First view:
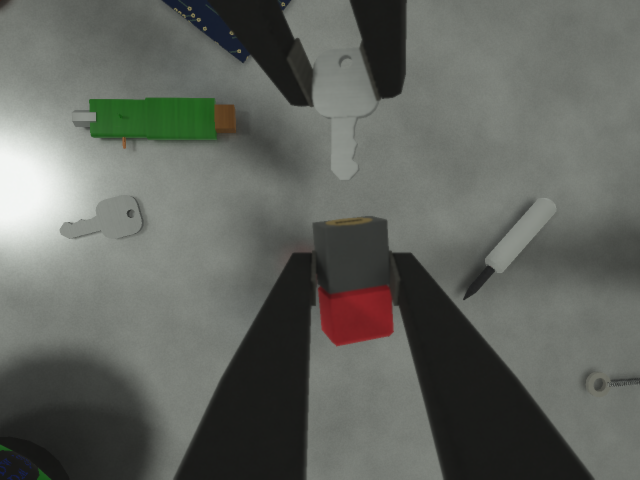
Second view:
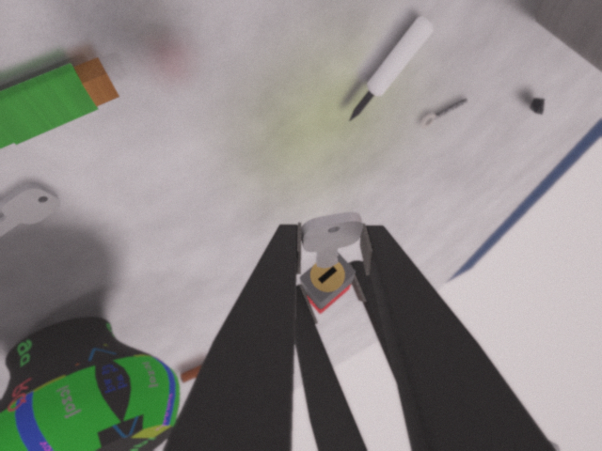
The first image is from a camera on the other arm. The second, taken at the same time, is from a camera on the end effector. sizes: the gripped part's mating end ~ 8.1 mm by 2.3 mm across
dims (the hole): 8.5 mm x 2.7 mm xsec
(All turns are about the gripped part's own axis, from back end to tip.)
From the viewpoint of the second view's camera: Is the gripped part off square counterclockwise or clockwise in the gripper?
Counterclockwise
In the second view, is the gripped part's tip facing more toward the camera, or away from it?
Away
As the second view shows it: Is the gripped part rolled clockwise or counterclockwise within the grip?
Counterclockwise
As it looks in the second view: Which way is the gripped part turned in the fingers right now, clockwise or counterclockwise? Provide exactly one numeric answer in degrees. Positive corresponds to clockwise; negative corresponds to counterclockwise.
-12
